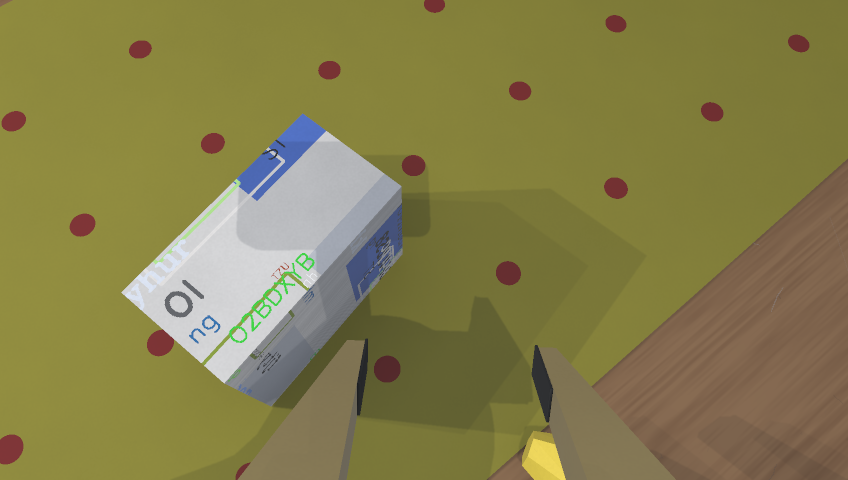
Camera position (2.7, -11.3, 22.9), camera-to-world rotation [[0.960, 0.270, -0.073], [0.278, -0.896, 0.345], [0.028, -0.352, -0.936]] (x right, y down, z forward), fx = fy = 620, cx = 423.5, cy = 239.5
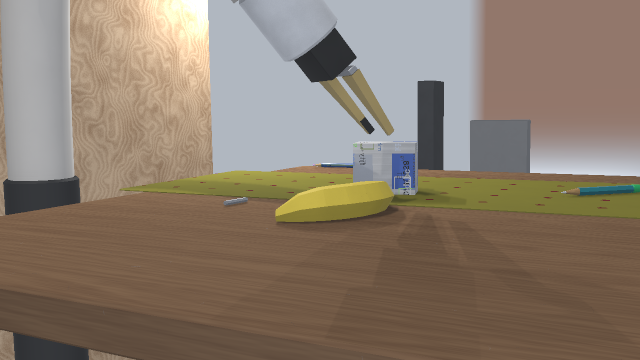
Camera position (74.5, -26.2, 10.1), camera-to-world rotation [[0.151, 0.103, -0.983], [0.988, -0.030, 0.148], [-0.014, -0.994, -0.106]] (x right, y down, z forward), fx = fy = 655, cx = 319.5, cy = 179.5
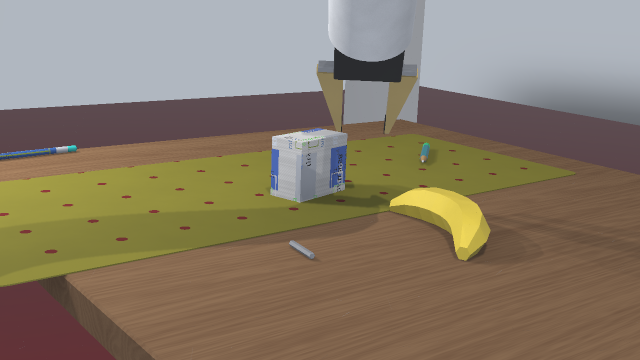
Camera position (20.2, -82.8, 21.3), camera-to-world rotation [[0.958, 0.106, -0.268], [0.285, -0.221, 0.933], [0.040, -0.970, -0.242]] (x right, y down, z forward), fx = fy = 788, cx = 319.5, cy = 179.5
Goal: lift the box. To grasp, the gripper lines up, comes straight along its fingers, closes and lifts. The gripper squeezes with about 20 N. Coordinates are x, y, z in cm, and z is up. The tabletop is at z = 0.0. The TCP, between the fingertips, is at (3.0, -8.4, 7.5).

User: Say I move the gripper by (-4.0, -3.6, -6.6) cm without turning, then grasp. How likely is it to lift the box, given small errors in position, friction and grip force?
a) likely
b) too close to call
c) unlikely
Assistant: c

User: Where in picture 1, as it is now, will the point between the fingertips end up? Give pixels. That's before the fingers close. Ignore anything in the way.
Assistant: (292, 460)

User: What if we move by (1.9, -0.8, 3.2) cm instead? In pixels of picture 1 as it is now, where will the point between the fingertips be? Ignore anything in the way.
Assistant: (545, 393)

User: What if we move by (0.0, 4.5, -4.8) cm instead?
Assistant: (475, 256)
